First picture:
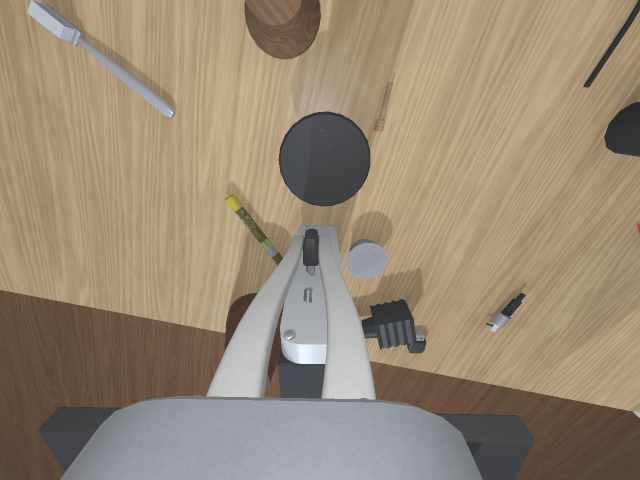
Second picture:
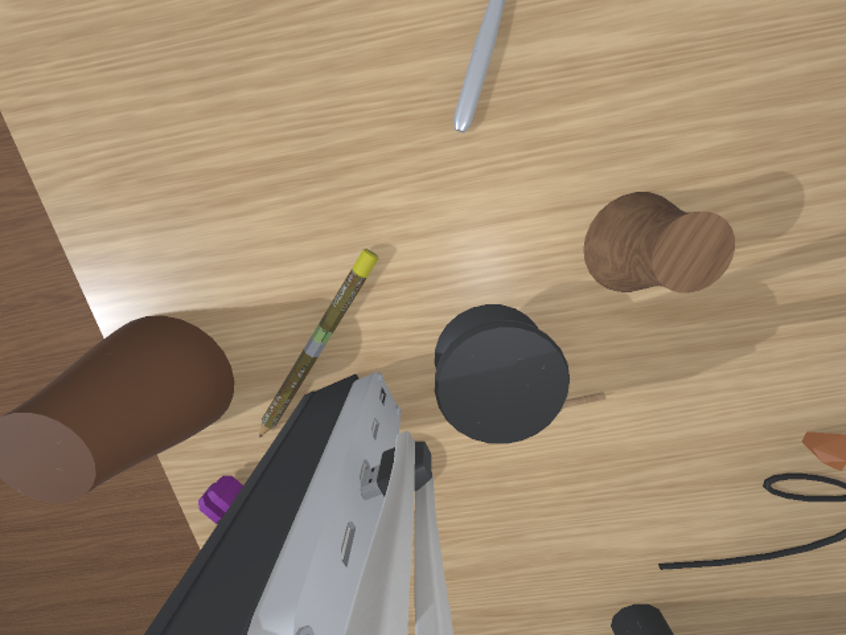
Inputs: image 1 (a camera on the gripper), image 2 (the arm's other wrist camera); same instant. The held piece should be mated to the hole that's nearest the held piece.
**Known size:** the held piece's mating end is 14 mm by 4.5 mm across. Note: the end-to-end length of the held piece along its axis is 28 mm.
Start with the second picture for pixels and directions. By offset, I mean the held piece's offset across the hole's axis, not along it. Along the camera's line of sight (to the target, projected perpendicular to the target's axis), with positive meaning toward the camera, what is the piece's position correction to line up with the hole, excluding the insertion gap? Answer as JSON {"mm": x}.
{"mm": -2.6}

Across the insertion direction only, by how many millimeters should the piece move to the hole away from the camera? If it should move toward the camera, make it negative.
+2.6 mm

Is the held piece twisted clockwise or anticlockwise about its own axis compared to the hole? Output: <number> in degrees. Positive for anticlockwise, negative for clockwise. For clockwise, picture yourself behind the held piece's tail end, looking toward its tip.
-1.3

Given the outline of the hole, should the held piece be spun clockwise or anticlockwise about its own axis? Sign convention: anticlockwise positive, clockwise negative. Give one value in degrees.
1.3
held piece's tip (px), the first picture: [311, 270]
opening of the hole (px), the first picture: [309, 267]
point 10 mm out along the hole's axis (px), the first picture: [309, 254]
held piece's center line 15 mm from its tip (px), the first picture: [311, 251]
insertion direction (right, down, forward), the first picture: [0.00, 0.90, 0.43]
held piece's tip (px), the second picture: [364, 483]
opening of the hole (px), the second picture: [364, 472]
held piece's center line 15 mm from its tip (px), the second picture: [398, 470]
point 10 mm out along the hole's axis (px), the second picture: [386, 464]
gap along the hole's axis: 0.2 mm
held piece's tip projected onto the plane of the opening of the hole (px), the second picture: [364, 483]
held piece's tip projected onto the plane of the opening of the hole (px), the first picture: [311, 270]

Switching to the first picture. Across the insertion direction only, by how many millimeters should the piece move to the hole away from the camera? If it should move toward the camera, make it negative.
+4.4 mm

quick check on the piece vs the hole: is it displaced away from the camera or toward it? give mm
toward the camera, 4.4 mm
